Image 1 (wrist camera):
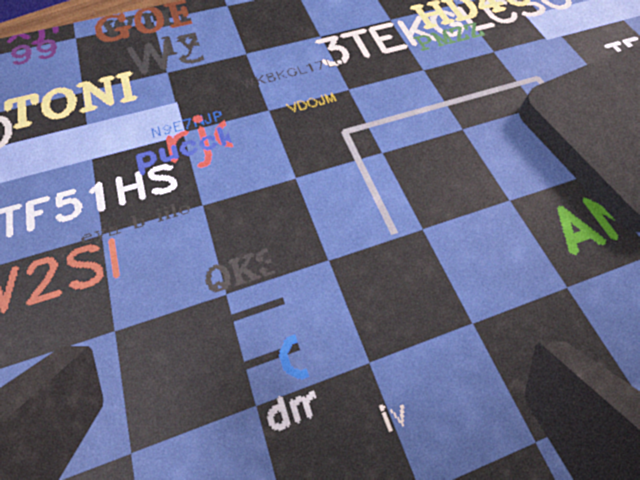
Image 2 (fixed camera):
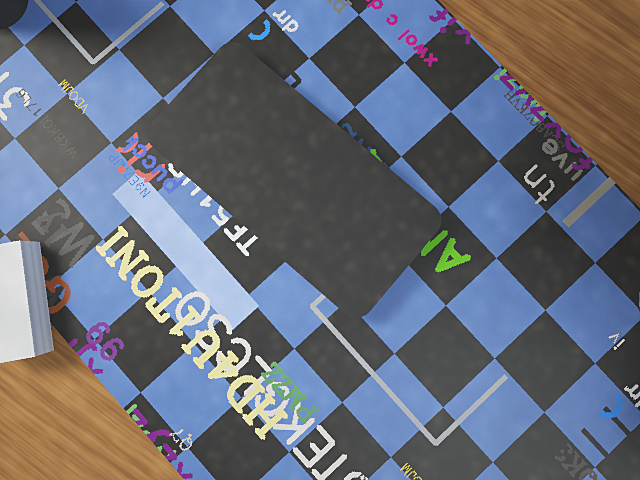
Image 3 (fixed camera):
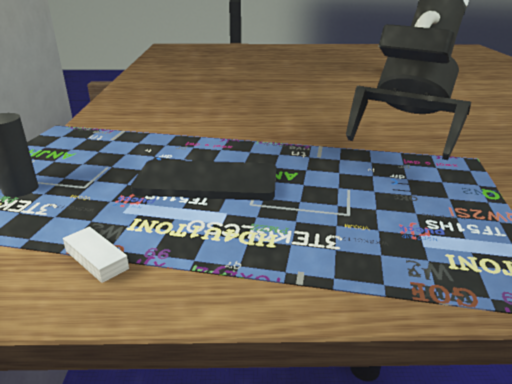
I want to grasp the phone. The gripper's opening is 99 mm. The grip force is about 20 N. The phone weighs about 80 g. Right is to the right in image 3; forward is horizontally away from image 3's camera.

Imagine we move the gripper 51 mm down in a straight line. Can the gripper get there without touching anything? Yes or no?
No
